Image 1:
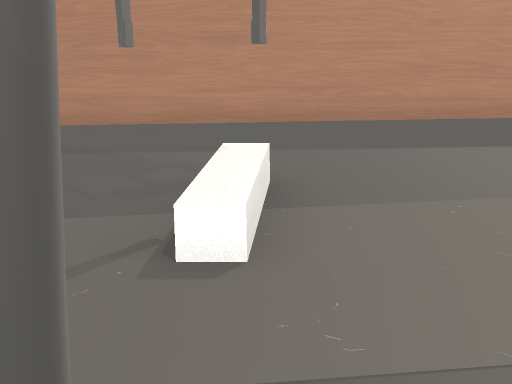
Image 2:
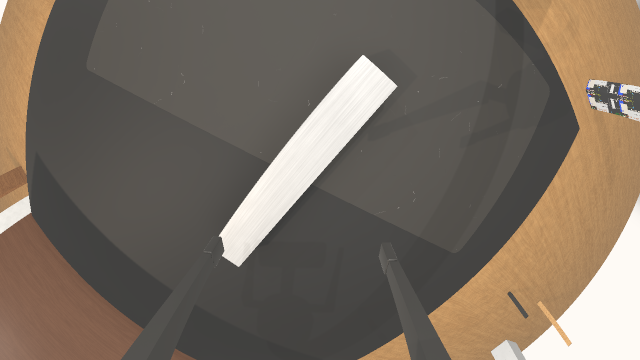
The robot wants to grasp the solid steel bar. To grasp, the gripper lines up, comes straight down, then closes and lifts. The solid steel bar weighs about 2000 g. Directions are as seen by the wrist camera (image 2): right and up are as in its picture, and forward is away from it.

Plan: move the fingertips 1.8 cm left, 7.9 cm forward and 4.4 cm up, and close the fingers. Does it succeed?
No
